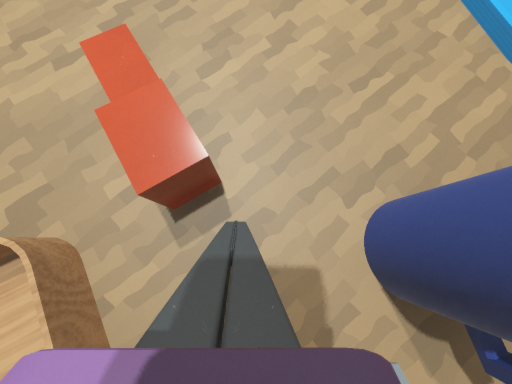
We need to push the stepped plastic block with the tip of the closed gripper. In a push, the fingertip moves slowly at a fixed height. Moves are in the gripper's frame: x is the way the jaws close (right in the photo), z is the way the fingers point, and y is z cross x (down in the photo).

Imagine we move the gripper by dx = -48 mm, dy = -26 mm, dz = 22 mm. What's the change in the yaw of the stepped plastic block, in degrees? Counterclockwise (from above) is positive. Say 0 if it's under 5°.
-9

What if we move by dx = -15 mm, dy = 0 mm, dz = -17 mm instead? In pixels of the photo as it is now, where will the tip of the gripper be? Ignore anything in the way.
(206, 245)

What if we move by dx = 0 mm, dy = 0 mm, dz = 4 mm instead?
(236, 223)
